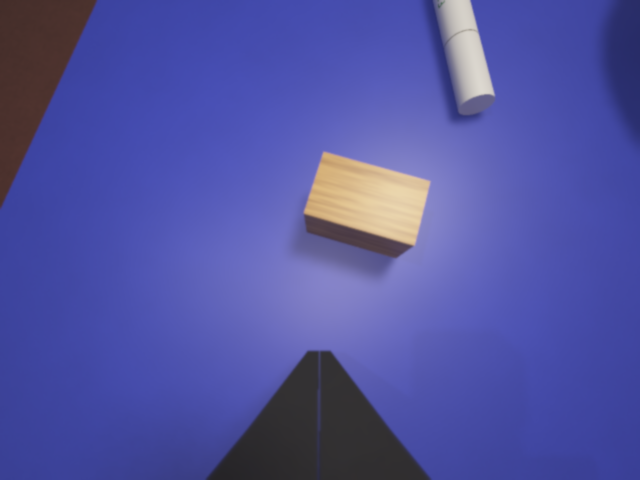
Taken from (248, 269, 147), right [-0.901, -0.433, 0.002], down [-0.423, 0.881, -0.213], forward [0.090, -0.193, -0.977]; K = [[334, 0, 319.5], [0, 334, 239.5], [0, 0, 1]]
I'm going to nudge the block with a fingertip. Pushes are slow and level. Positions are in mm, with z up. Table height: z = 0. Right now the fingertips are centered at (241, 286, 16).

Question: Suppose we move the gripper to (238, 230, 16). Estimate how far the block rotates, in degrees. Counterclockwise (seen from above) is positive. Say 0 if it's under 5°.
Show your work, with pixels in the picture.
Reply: The push goes from (319, 362) to (385, 234).
In the picture, it goes mostly up.
The center of mass is at (362, 209).
The push's line passes right of the center of mass.
Pushing up, right of the center of mass, turns it counterclockwise.
Answer: 20
